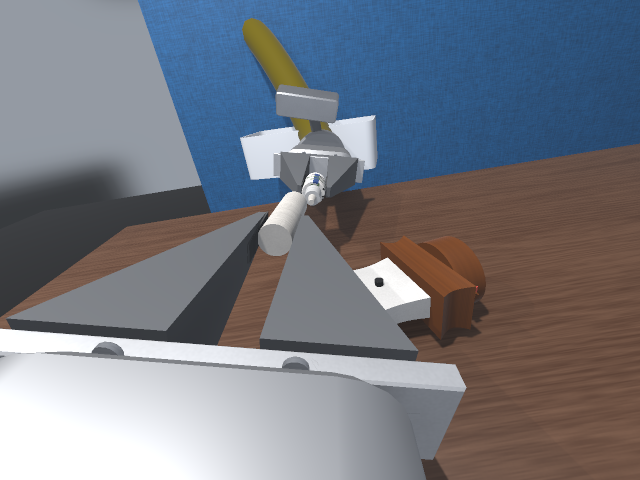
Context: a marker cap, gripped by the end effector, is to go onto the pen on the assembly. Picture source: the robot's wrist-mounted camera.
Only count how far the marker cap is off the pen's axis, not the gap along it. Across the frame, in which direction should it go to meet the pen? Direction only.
right

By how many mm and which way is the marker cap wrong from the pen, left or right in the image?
10.0 mm left

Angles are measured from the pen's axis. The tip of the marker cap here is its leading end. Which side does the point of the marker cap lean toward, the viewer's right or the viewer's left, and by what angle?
The viewer's right, 3°

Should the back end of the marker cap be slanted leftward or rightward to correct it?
It should be slanted rightward.

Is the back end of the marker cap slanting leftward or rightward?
It slants leftward.
